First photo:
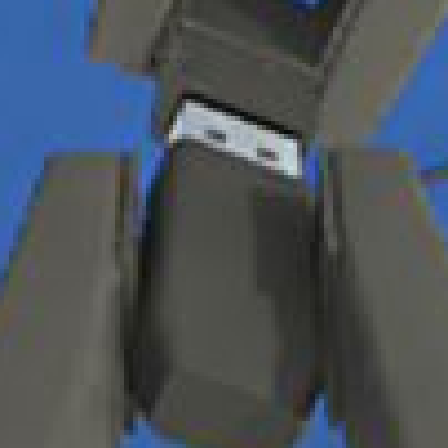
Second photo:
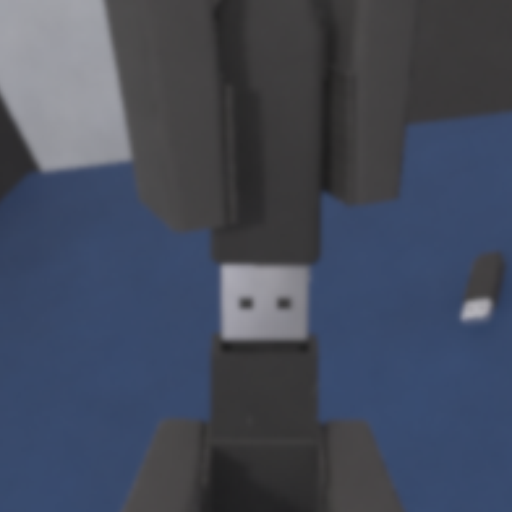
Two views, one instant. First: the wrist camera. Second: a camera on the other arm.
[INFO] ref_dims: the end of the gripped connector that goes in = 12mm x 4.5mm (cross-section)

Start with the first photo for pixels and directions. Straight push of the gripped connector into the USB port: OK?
Yes. It's lined up and straight, so guide it straight in.
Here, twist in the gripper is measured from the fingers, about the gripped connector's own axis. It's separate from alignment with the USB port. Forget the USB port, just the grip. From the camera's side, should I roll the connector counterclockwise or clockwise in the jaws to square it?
counterclockwise
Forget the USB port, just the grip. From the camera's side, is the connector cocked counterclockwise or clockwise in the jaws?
clockwise
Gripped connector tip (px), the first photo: (233, 139)
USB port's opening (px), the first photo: (233, 133)
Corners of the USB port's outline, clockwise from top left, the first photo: (184, 89), (301, 133), (282, 176), (165, 132)
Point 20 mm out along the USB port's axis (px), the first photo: (230, 228)
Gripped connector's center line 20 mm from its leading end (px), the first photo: (230, 236)
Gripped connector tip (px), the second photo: (264, 334)
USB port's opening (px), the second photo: (264, 344)
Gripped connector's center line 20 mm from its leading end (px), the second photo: (265, 200)
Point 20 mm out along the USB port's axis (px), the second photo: (265, 211)
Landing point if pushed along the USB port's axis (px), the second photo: (264, 344)
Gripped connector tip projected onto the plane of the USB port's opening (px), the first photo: (233, 132)
